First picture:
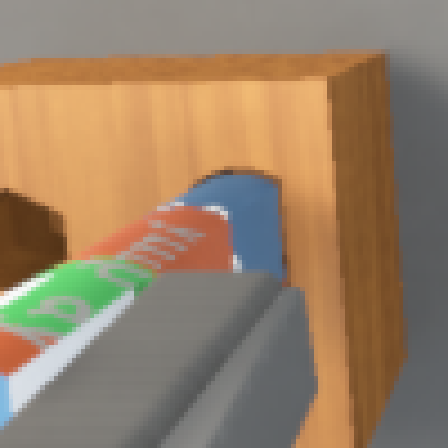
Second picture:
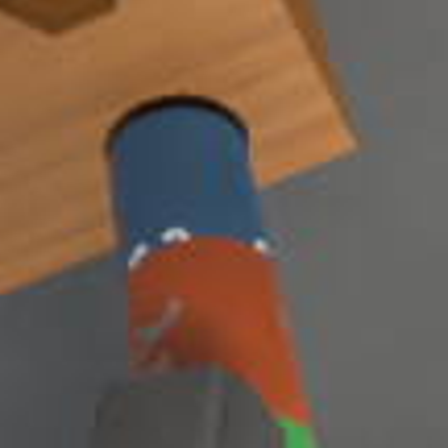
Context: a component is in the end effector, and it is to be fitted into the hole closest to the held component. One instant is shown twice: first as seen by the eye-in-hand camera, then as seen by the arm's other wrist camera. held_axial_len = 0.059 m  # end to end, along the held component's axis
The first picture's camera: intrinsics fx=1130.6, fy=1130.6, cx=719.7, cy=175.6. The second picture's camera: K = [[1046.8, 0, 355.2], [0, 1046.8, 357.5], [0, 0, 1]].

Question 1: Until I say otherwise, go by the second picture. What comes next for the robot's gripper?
It's lined up and straight, so slide it straight in.
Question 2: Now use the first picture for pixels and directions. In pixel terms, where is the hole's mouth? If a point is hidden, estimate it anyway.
(243, 235)
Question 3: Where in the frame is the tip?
(241, 240)
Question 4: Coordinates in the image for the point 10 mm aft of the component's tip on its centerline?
(211, 263)
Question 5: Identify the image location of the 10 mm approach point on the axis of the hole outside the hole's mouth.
(215, 258)
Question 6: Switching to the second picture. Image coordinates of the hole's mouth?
(177, 149)
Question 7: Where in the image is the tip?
(178, 162)
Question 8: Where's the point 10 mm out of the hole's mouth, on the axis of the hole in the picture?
(190, 220)
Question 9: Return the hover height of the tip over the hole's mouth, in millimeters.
1.6 mm
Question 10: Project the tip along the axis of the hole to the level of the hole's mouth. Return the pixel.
(176, 151)
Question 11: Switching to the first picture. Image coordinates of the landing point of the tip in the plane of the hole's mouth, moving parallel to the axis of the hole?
(245, 237)
